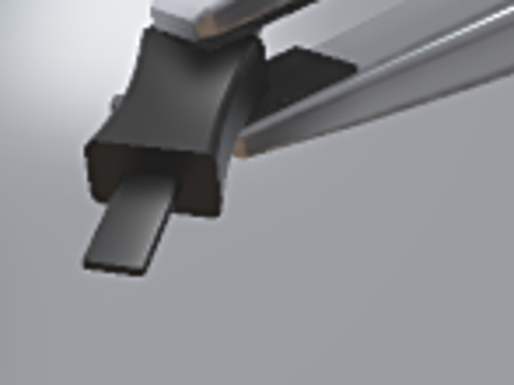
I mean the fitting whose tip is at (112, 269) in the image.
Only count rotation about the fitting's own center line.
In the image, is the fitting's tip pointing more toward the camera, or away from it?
toward
